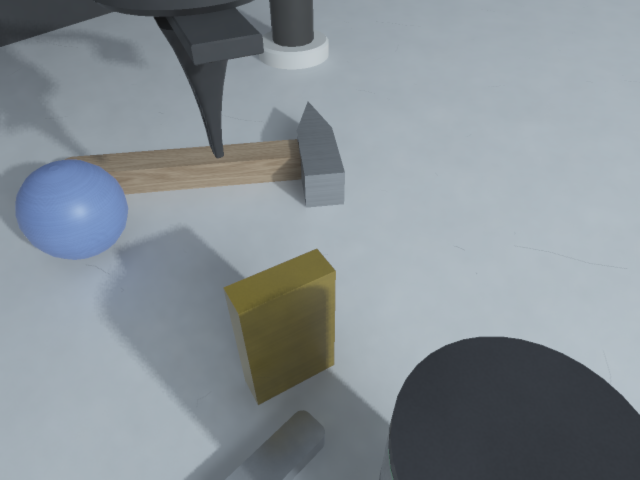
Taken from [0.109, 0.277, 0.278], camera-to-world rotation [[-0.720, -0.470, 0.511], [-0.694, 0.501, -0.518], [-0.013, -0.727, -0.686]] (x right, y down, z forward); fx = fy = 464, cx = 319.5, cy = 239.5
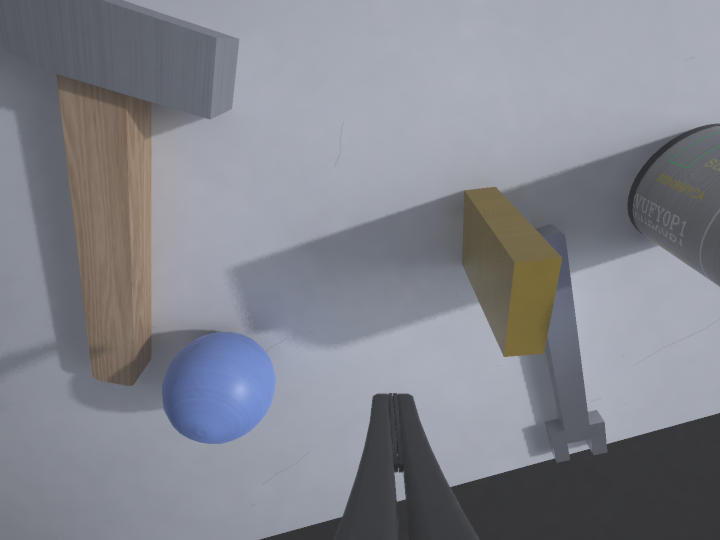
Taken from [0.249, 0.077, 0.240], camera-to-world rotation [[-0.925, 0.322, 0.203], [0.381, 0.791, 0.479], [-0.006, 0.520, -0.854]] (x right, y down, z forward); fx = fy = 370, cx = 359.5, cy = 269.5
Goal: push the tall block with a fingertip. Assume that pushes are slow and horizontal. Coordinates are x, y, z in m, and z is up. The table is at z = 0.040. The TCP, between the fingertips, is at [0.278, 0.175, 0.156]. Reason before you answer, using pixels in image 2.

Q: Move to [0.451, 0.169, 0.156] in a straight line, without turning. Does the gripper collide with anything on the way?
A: Path of the gripper's tip: [392, 396] to [3, 491]
Height above the table: 0.116 m to 0.116 m
Nothing is in the way.
Answer: No
